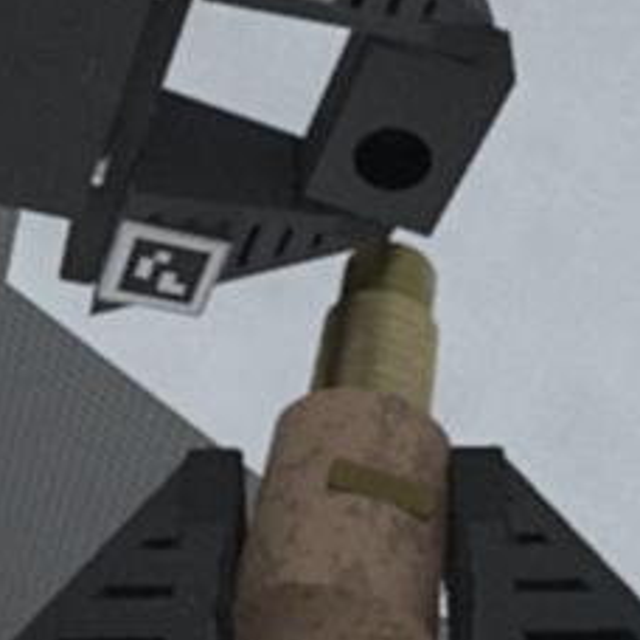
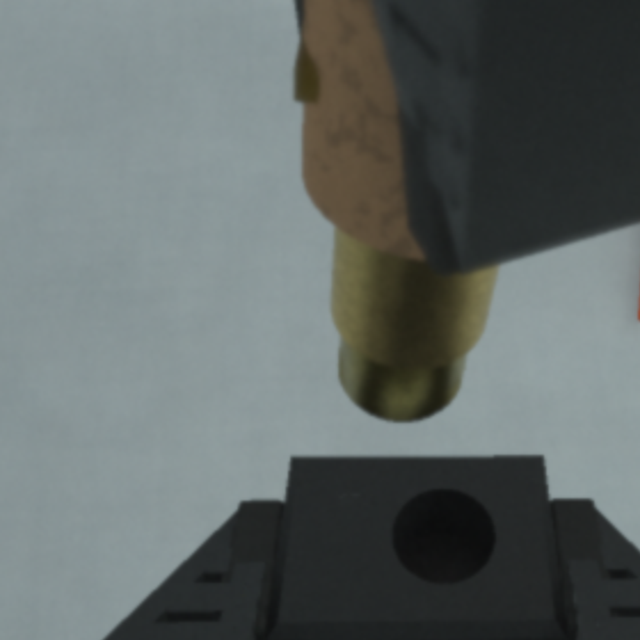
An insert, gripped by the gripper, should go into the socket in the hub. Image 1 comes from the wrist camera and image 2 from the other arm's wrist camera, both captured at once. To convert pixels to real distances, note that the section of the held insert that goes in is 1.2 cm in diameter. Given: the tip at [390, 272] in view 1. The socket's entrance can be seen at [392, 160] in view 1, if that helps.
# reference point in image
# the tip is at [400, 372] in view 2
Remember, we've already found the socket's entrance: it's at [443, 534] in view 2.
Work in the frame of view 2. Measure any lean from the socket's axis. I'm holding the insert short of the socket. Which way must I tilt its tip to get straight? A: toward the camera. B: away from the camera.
A

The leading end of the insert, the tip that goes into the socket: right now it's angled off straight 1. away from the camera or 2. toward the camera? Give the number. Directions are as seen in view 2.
1

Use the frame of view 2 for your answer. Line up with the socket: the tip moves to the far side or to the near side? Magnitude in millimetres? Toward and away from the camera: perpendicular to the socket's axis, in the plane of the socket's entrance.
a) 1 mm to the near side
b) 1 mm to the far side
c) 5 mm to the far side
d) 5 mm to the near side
b

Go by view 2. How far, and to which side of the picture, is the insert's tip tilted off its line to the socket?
6° to the left

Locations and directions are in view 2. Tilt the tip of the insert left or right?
Right
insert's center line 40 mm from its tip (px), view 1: [341, 577]
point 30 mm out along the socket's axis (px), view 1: [386, 301]
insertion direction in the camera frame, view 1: [0.03, -0.52, 0.85]
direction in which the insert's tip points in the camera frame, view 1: [0.12, -0.58, 0.81]
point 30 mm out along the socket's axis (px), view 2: [450, 361]
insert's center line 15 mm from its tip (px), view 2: [415, 263]
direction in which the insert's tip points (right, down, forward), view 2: [-0.12, 0.76, 0.64]
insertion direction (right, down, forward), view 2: [-0.02, 0.80, 0.60]
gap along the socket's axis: 30 mm
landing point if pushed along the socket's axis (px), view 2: [402, 545]
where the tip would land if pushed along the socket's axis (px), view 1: [396, 133]

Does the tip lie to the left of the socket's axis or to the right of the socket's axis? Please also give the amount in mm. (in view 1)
0 mm
